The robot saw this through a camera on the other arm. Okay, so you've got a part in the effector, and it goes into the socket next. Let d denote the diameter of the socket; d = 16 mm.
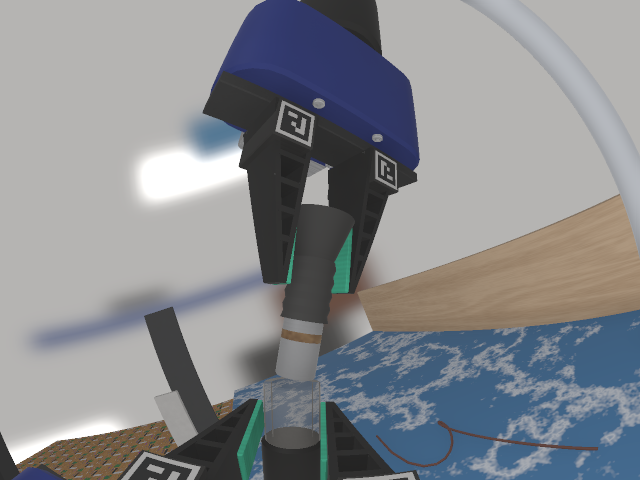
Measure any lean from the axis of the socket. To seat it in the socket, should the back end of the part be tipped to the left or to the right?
left
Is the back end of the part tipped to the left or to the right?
right
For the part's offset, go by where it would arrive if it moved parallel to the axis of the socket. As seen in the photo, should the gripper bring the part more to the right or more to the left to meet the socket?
It should bring it more to the left.
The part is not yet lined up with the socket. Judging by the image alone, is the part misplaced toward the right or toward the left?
Toward the right
